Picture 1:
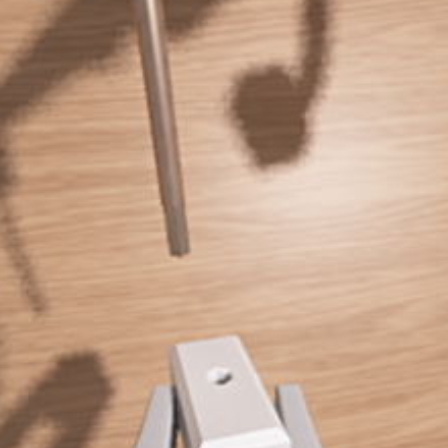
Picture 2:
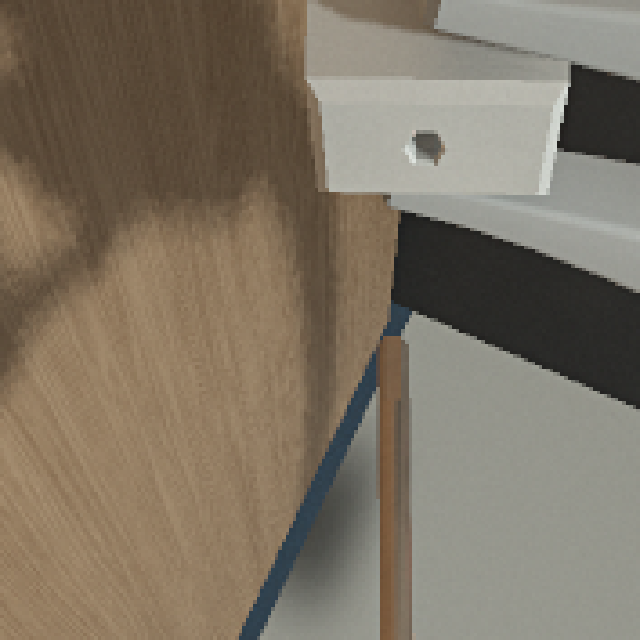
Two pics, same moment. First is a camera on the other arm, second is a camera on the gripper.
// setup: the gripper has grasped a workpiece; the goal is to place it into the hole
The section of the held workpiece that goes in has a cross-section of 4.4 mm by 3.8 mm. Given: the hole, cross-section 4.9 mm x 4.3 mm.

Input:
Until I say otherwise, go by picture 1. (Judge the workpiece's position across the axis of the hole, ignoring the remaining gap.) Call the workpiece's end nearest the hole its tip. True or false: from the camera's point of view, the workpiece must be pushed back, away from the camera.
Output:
False
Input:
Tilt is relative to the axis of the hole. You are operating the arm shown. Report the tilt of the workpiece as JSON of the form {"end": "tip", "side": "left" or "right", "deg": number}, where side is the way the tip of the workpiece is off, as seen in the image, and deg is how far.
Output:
{"end": "tip", "side": "right", "deg": 3}
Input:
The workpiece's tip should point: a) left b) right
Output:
a
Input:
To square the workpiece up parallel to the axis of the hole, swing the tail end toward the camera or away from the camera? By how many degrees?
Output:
2° away
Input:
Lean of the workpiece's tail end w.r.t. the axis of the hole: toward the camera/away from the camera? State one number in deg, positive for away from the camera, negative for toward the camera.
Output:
-2
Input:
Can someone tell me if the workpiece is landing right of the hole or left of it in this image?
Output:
It's landing left of it.
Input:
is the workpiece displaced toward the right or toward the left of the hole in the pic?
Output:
toward the left
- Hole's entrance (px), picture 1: (219, 376)
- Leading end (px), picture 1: (179, 253)
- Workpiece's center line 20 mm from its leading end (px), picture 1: (166, 147)
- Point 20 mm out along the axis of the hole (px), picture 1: (217, 290)
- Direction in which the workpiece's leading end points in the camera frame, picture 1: [0.08, 0.90, 0.43]
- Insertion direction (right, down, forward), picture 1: [0.02, 0.91, 0.40]
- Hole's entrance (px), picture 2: (424, 149)
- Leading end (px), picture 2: (393, 343)
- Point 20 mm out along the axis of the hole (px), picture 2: (424, 269)
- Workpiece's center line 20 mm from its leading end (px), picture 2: (394, 475)
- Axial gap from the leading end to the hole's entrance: 27 mm
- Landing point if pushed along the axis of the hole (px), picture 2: (394, 187)
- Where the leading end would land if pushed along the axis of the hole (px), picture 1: (187, 368)
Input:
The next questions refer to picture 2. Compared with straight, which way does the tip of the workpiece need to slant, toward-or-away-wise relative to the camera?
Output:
Away from the camera
